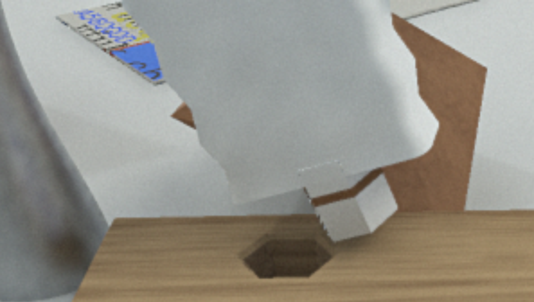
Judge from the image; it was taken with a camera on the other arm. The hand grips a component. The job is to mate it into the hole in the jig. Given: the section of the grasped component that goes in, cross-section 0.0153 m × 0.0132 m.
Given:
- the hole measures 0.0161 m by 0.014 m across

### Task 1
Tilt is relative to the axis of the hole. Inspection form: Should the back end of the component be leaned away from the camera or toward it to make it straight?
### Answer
The back end should be leaned 3.9° toward the camera.

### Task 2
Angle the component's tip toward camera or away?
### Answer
away

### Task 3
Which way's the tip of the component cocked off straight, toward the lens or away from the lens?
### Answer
Toward

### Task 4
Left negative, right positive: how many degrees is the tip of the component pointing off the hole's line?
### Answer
18.2°

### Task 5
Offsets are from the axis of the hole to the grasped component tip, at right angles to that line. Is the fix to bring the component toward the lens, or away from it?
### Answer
Toward the lens, 4 mm.

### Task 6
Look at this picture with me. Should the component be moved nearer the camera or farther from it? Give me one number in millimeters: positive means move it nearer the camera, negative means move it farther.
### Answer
+4 mm

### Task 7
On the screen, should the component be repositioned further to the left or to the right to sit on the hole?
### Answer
It should be repositioned further to the left.

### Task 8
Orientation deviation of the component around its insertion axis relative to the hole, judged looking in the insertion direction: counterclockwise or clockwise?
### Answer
clockwise

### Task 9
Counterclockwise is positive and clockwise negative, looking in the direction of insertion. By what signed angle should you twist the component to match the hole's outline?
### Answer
+10.1°
